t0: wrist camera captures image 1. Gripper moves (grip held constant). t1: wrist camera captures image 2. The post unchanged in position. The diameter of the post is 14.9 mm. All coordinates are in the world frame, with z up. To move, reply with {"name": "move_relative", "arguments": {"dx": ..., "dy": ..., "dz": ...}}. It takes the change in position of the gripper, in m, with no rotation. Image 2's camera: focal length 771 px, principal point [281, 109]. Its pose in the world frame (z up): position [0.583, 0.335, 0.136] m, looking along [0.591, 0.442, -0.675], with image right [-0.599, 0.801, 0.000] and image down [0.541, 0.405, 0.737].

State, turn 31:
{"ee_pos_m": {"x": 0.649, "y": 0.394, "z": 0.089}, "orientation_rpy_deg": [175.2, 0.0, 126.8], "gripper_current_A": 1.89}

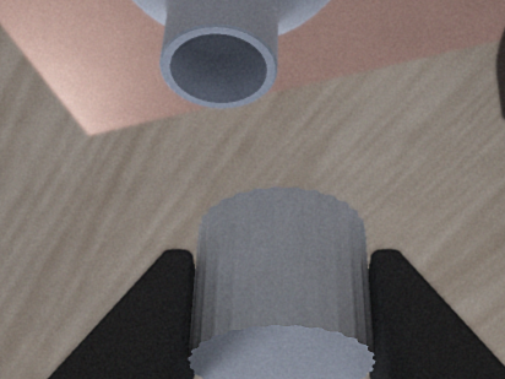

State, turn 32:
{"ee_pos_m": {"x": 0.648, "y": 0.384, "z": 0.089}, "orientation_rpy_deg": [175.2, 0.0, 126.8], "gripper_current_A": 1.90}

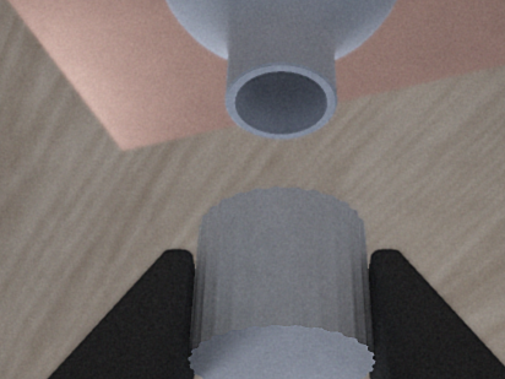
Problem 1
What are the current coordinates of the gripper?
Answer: {"x": 0.648, "y": 0.384, "z": 0.089}

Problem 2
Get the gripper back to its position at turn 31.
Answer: {"name": "move_relative", "arguments": {"dx": 0.001, "dy": 0.010, "dz": 0.000}}

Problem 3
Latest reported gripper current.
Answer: 1.90 A
